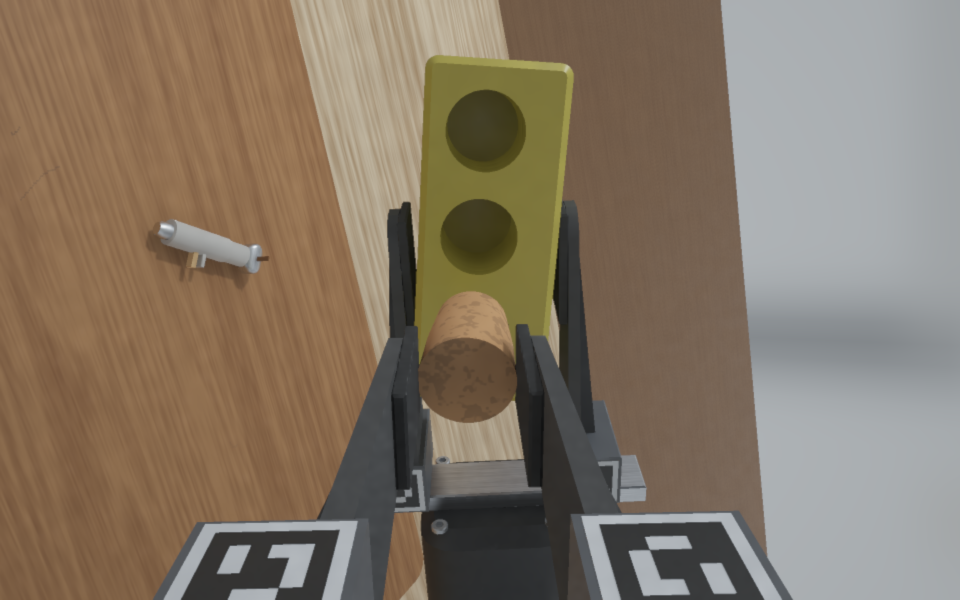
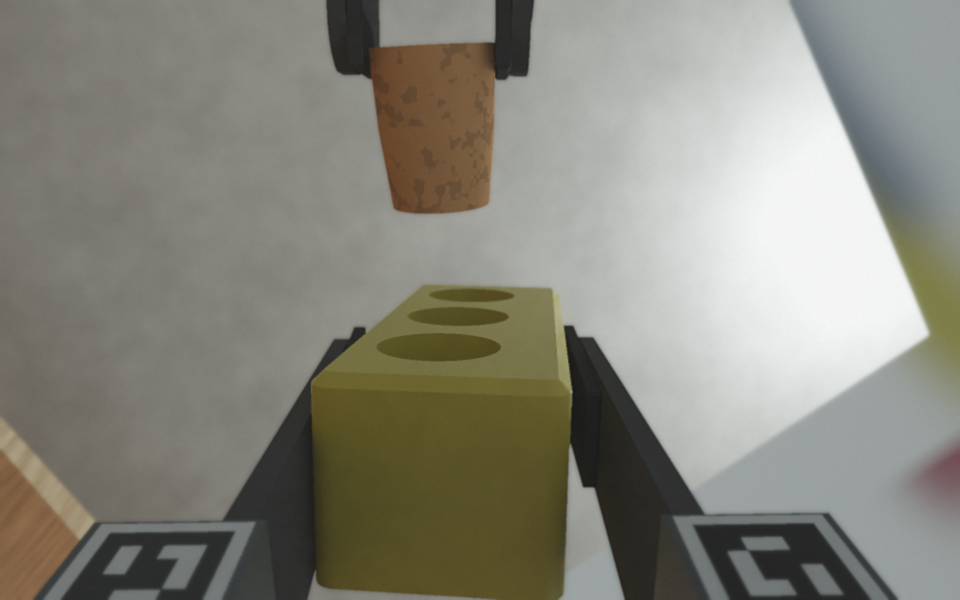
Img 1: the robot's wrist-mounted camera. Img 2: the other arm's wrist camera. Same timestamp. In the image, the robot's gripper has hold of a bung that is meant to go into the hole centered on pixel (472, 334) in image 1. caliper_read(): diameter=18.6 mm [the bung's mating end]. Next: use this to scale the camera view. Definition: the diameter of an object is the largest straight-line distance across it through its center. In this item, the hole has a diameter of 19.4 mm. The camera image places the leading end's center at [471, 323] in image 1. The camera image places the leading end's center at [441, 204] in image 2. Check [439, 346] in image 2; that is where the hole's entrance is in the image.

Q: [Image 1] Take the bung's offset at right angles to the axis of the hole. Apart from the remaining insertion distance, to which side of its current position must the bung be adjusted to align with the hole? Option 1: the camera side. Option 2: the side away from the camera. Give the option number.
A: 2

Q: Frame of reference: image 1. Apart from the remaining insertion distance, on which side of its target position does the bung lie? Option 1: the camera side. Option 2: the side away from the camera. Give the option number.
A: 1

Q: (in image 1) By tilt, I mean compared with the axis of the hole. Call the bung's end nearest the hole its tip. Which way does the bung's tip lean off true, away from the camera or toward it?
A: Toward

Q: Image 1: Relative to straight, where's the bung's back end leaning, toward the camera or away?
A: It's leaning away from the camera.

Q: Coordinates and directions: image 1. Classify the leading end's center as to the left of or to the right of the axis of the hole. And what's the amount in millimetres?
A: 0 mm

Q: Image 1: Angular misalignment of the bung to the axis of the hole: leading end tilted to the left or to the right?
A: Right

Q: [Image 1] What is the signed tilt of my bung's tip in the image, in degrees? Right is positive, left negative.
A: 3.5°
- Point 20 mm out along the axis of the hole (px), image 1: [474, 363]
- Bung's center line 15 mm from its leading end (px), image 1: [468, 356]
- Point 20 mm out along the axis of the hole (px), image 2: [439, 216]
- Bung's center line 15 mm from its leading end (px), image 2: [435, 110]
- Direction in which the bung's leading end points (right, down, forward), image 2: [0.04, 0.95, 0.31]
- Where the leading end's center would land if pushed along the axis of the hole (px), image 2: [440, 332]
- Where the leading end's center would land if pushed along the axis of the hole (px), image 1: [470, 296]

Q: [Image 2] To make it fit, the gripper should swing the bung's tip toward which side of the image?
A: Left
